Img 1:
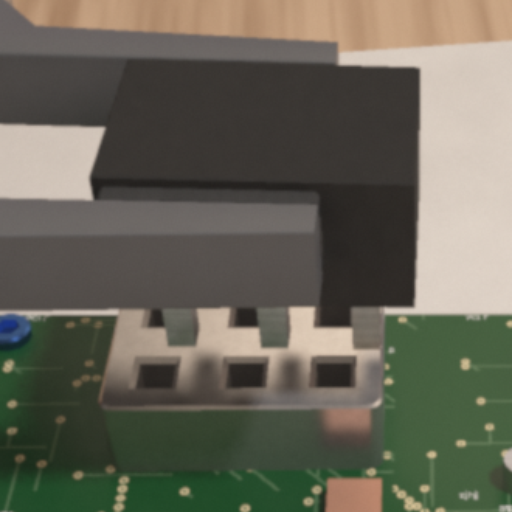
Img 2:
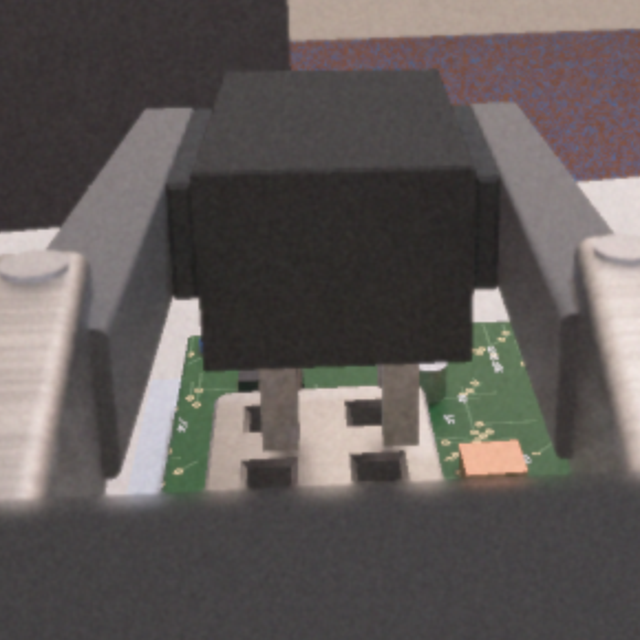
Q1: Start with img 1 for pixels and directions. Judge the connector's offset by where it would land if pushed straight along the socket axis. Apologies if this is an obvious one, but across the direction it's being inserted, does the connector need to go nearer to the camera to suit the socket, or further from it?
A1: further
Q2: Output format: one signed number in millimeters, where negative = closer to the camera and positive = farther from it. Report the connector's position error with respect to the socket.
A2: -2.7
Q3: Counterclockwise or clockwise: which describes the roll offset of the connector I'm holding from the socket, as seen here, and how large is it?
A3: Clockwise, 1.6°.
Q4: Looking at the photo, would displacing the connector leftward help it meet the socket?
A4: Yes
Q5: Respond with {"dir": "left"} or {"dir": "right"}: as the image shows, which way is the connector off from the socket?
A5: {"dir": "right"}
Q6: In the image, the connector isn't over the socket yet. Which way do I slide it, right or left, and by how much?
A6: Left, 4.7 mm
